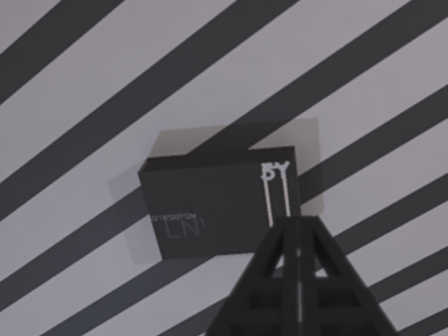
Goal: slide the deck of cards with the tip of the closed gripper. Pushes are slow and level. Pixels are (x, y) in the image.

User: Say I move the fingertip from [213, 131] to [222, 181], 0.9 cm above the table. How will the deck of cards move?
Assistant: It slides along with almost no turn.
